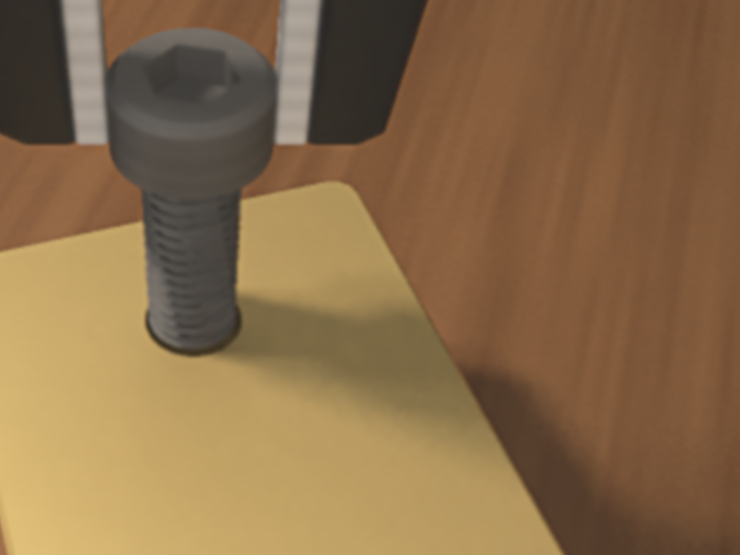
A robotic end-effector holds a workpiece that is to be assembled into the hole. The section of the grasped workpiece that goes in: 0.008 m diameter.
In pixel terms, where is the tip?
(192, 317)
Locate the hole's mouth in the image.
(193, 319)
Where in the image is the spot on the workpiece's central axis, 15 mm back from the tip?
(191, 191)
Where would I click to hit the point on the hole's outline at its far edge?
(193, 283)
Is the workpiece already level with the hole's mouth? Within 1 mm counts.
yes
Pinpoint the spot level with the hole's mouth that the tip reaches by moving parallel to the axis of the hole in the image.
(192, 318)
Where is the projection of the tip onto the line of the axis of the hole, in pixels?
(193, 318)
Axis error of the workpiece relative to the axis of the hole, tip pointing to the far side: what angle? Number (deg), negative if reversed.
0
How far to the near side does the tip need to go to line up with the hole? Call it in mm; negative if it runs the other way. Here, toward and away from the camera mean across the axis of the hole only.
0
